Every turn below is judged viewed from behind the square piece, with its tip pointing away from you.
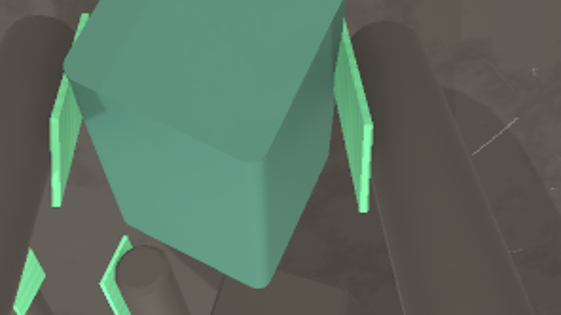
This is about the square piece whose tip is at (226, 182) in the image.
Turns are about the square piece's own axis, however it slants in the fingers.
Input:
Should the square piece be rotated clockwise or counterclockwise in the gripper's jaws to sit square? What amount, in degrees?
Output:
counterclockwise, 26°
